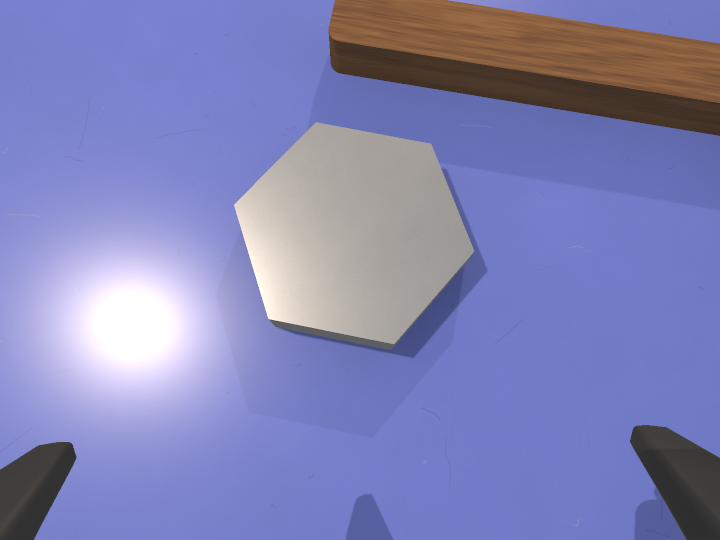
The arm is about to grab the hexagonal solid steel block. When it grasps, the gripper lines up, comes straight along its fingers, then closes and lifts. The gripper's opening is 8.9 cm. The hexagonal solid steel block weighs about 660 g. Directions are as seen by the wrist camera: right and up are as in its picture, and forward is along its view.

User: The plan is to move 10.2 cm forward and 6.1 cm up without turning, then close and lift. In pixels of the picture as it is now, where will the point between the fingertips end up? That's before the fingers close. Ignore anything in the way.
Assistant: (358, 171)

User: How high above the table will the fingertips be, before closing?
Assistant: 2.8 cm

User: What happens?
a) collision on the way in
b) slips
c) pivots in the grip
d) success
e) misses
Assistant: e

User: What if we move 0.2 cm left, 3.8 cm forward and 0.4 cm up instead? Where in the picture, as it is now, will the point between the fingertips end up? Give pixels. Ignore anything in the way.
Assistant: (346, 372)

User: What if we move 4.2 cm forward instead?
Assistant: (356, 388)
